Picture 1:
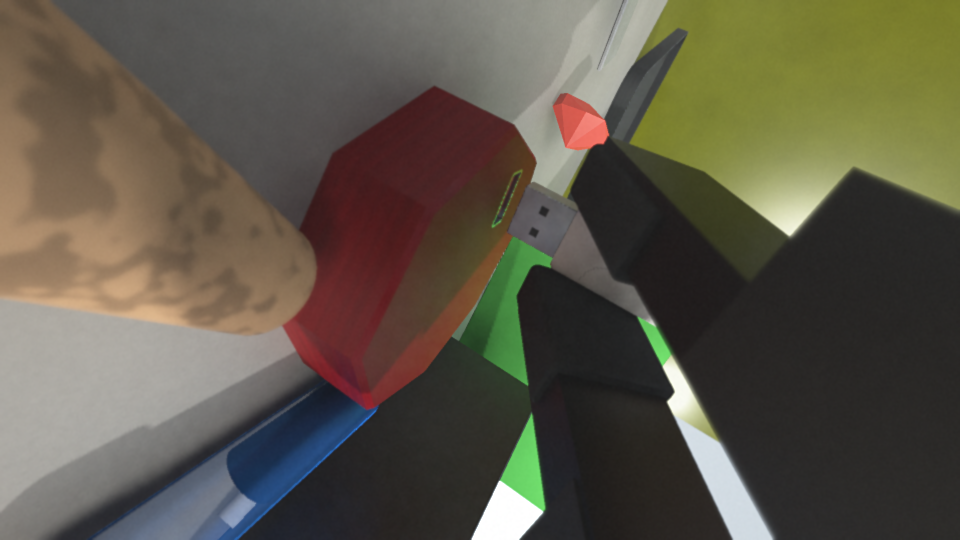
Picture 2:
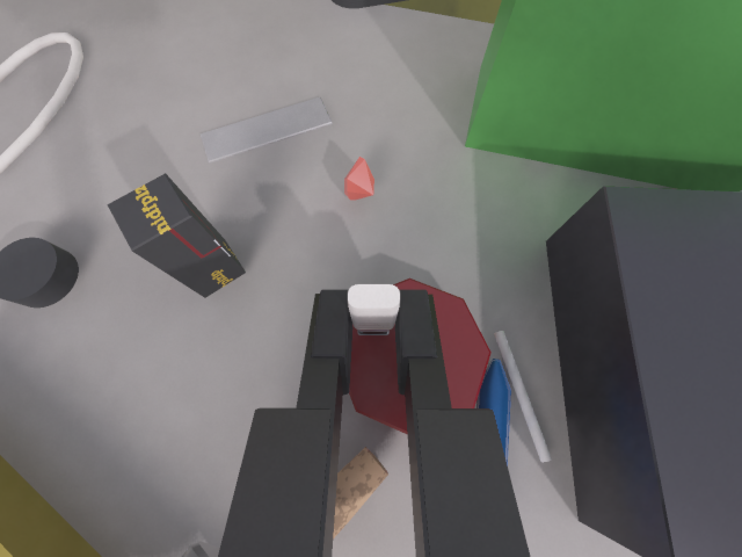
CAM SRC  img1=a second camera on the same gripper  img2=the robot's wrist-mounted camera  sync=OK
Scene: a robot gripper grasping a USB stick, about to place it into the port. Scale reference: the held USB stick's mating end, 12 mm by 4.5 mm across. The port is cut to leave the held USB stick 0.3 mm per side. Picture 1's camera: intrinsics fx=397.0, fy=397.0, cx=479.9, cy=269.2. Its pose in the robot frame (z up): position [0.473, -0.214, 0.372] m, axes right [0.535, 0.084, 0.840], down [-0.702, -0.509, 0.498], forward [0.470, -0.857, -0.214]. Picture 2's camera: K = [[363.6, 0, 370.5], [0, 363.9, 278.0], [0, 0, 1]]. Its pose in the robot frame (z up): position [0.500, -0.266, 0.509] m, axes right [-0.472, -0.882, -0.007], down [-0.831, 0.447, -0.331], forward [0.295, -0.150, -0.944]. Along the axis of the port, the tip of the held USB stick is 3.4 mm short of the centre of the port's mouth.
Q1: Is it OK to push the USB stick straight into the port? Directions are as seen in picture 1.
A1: Yes. It's lined up and straight, so slide it straight in.
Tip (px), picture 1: (519, 207)
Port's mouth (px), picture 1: (506, 199)
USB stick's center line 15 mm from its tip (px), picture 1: (580, 239)
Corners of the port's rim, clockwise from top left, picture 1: (513, 175), (521, 171), (501, 219), (492, 225)
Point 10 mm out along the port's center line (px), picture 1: (546, 220)
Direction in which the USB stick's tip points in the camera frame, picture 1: [-0.84, -0.50, 0.21]
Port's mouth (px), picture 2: (373, 328)
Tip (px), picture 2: (373, 326)
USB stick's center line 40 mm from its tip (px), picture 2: (373, 301)
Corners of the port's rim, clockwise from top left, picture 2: (359, 322), (387, 322), (387, 334), (358, 334)
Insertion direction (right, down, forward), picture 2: [0.01, 0.33, 0.94]
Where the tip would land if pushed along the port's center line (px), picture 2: (373, 328)
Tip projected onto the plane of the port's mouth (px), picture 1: (506, 200)
